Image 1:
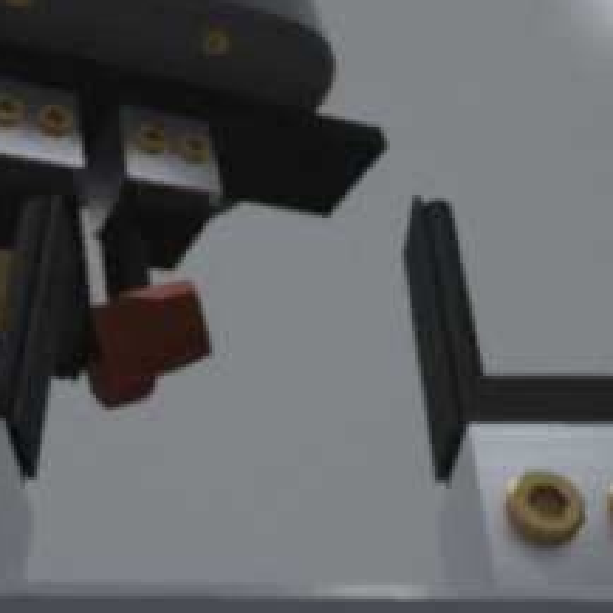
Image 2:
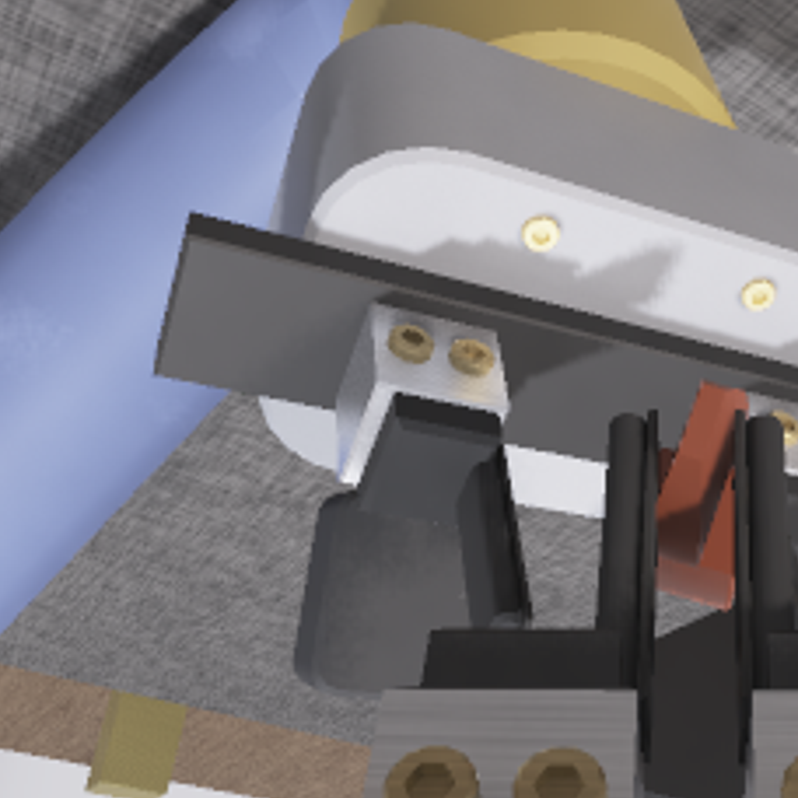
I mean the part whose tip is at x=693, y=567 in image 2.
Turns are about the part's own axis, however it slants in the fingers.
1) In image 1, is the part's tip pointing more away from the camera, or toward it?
Toward
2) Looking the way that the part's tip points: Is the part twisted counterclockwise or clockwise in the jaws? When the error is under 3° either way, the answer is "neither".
Clockwise
